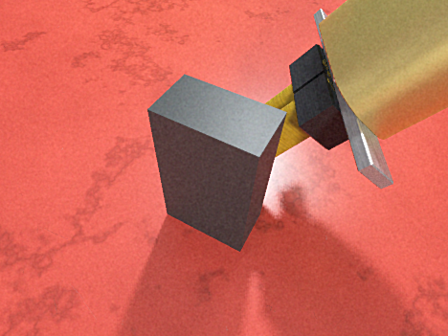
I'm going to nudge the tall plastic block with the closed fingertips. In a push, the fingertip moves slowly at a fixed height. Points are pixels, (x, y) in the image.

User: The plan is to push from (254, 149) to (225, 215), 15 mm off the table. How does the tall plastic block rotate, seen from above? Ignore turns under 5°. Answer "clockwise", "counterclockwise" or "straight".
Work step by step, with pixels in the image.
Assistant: In the image, it goes mostly down.
The center of mass is at (215, 172). Projected to the push's height, it's at (214, 201).
The push's line passes right of the center of mass.
Pushing down, right of the center of mass, turns it clockwise.
Answer: clockwise
